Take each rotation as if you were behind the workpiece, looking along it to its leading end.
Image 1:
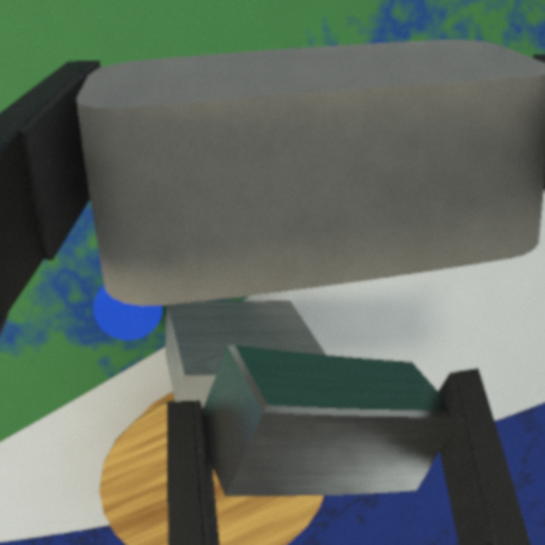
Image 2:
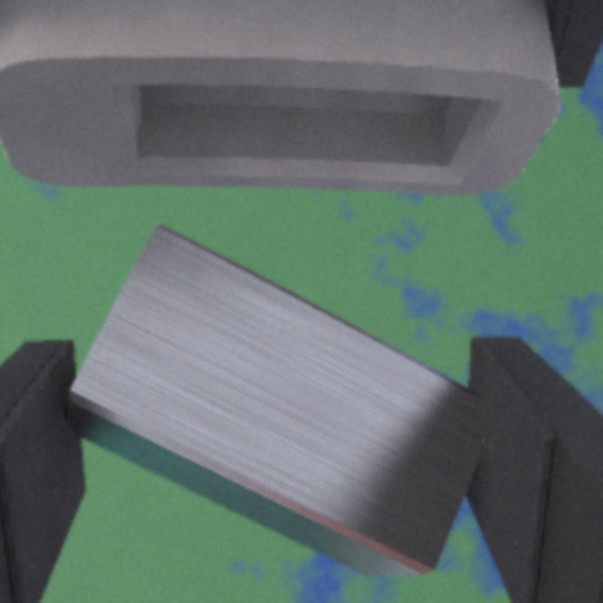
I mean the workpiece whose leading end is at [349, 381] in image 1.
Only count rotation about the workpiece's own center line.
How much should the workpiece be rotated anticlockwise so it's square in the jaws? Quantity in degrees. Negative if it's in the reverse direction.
+17

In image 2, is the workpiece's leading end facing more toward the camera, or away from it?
Away

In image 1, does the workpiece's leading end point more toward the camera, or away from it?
Toward
